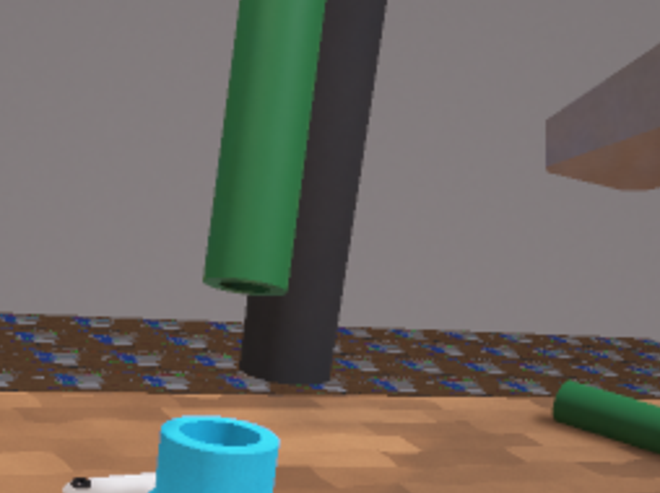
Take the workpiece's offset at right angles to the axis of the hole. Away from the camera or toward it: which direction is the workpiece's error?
Toward the camera.

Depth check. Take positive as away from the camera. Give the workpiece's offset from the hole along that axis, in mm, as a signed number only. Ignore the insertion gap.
-4.2

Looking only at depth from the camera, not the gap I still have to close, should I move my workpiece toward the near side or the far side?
Toward the far side.

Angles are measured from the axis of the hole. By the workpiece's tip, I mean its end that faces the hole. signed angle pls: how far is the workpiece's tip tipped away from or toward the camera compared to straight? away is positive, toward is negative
-19°

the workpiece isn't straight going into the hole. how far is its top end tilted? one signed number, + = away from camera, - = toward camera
+19°

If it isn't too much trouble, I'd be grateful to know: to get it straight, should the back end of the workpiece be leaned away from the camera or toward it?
Toward

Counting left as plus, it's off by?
-1.5 mm

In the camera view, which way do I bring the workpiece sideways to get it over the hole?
To the left

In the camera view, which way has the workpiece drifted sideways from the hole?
To the right
